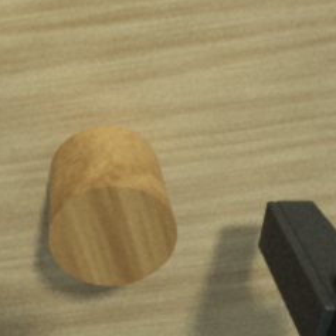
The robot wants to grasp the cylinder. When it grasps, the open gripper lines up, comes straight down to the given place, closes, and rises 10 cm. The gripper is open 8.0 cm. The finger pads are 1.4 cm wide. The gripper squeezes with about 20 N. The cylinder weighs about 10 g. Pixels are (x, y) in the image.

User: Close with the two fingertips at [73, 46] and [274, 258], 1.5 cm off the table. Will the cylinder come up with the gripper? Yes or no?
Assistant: No
